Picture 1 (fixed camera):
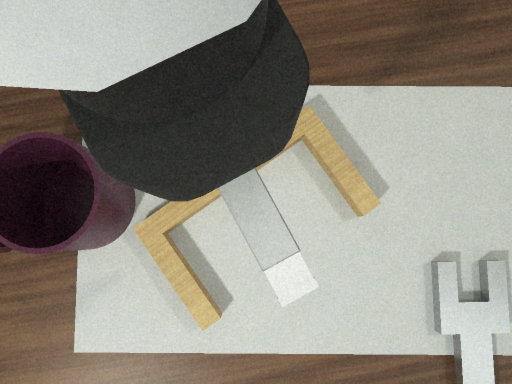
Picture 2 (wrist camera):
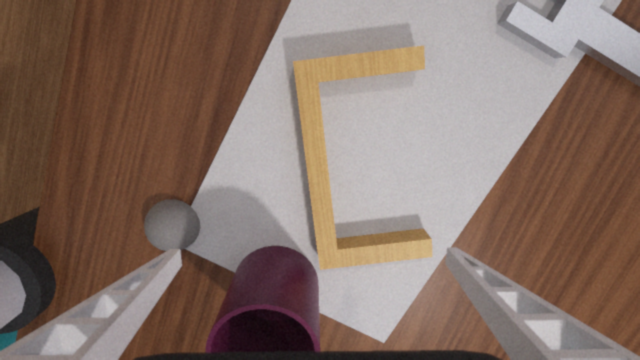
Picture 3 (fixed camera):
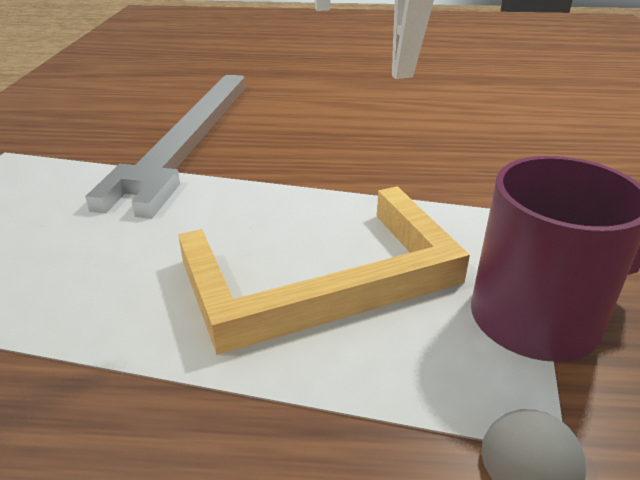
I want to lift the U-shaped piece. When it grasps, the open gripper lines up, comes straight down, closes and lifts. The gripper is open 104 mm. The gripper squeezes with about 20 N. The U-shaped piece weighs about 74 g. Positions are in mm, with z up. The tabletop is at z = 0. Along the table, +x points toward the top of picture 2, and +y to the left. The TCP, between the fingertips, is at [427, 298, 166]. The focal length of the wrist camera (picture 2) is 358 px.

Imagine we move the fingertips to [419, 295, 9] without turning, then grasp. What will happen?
It's held firmly, and lifts cleanly.
